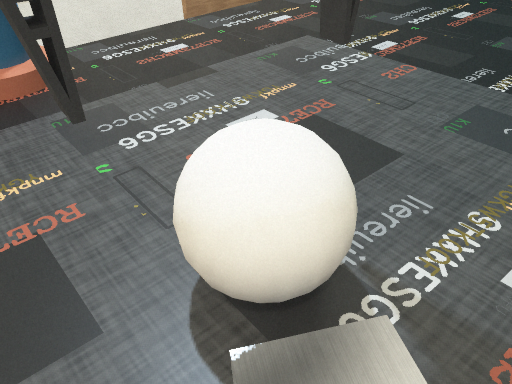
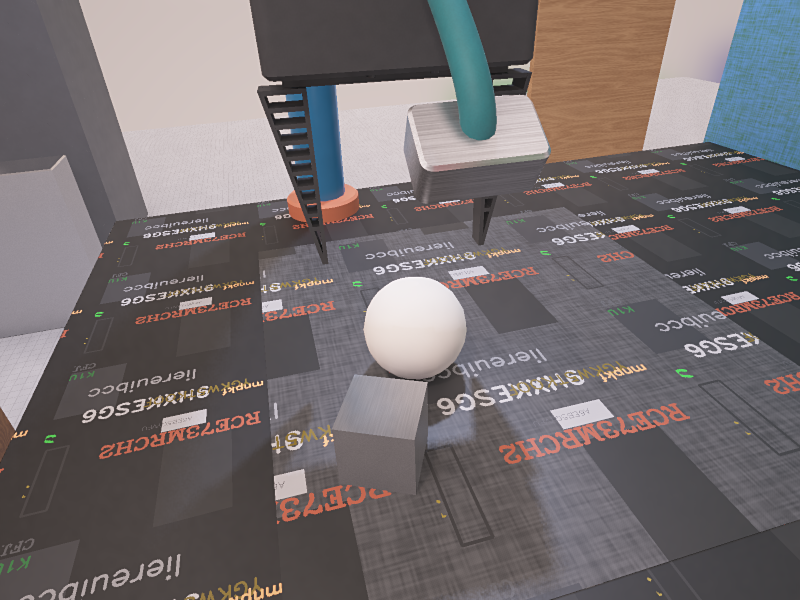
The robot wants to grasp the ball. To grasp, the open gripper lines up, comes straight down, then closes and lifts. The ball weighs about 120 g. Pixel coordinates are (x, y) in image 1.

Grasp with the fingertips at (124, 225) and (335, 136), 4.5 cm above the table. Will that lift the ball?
Yes
